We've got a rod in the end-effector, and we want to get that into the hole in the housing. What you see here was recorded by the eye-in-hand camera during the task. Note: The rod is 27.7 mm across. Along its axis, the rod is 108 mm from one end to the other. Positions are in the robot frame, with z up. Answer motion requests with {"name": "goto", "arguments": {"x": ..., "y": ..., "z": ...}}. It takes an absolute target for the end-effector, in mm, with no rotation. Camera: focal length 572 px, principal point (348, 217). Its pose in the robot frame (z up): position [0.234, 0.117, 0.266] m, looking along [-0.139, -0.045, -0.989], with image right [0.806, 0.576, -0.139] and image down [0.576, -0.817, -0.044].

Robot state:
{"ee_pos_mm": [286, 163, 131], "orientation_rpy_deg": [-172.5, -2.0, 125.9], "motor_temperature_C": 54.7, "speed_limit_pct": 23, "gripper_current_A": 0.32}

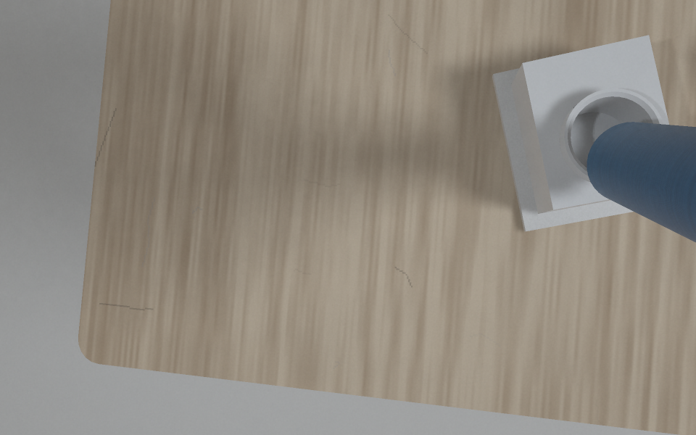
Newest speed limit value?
23%
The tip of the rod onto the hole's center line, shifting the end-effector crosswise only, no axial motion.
{"name": "goto", "arguments": {"x": 279, "y": 173, "z": 131}}
